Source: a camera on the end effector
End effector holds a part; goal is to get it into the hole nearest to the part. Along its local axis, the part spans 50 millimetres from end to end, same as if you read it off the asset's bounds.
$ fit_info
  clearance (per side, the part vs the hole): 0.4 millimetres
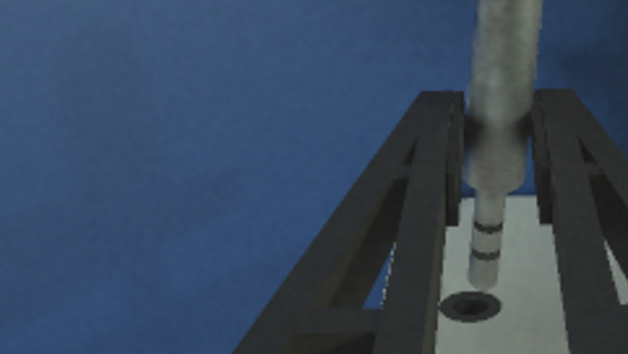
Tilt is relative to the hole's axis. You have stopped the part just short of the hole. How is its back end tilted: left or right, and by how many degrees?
Right, 6°

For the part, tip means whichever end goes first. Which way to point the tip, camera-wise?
Toward the camera.

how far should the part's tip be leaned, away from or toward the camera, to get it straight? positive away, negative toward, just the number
-11°

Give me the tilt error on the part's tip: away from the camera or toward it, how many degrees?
Away from the camera, 11°

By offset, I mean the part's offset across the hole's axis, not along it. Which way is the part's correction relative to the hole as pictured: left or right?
Left

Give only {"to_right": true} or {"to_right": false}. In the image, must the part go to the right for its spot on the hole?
{"to_right": false}

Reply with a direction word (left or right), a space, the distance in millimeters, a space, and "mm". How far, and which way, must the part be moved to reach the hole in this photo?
left 1.4 mm
